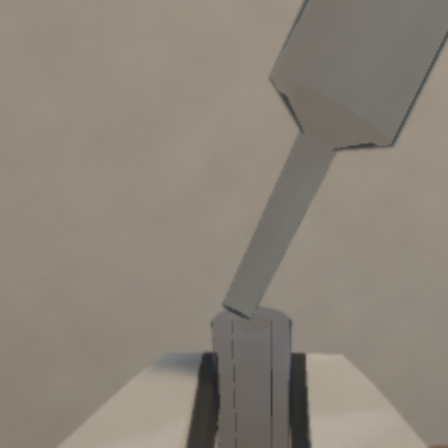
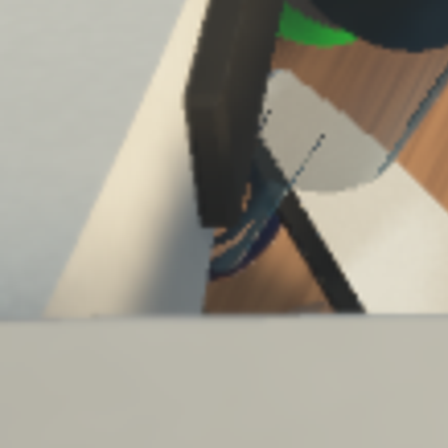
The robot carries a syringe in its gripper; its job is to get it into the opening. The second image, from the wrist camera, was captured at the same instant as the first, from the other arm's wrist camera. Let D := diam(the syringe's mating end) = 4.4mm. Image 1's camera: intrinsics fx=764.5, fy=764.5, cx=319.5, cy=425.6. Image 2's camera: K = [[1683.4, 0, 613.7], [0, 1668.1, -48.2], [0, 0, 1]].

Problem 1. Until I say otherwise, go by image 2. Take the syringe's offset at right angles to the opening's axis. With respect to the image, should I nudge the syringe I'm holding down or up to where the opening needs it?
up
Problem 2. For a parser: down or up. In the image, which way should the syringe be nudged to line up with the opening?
up
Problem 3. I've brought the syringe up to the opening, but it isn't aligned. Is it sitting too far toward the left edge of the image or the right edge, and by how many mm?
The right edge, 1.3 mm
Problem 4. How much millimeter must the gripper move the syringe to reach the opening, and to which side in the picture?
1.3 mm to the left
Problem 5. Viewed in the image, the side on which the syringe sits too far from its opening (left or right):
Right
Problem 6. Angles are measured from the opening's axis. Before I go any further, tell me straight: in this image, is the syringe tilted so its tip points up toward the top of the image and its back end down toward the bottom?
No
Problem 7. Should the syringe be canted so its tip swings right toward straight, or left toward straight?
Right
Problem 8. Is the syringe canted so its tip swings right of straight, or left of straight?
Left
